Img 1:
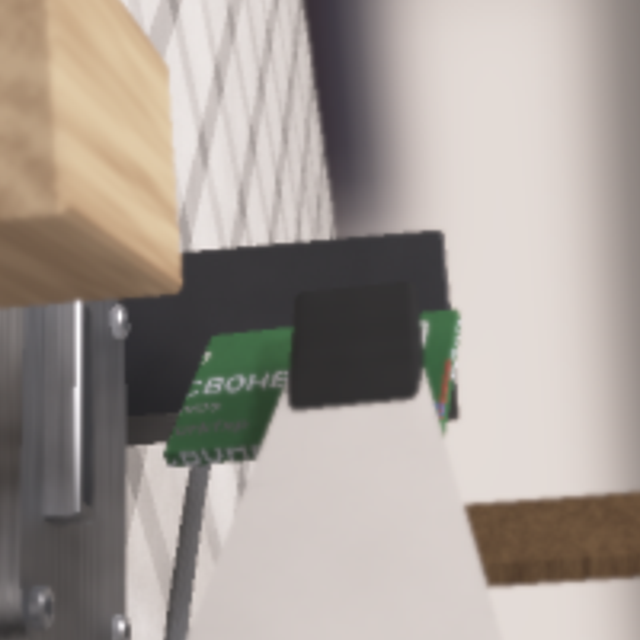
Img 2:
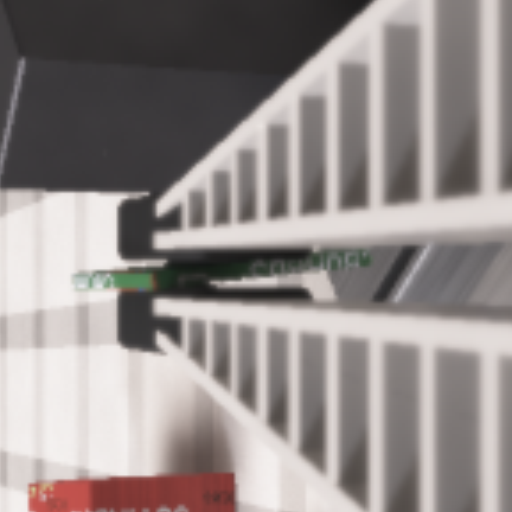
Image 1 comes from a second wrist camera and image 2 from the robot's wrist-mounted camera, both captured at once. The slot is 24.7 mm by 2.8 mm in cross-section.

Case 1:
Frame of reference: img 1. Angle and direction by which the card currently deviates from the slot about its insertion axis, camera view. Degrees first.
40° clockwise
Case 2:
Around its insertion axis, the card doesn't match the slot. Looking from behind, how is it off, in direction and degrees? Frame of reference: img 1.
Clockwise by 40°
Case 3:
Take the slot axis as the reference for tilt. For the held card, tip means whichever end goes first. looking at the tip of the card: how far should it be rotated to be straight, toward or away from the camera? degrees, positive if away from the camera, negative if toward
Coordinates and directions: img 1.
-9°
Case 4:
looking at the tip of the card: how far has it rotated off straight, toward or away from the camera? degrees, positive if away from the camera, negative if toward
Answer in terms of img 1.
+9°
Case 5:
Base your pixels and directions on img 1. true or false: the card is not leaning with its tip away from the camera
false
